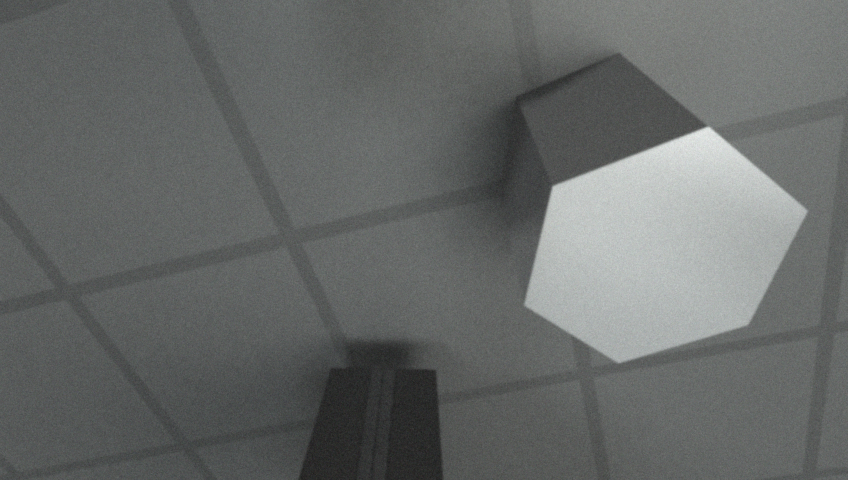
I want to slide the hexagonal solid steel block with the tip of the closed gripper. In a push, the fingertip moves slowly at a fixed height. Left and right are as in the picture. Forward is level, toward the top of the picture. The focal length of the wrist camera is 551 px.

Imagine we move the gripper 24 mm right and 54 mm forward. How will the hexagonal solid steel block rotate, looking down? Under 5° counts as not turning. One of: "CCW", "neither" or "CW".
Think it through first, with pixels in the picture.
The push goes from (385, 404) to (514, 180).
In the picture, it goes mostly up.
The center of mass is at (618, 197). Projected to the push's height, it's at (608, 180).
The push's line passes left of the center of mass.
Pushing up, left of the center of mass, turns it clockwise.
Answer: CW
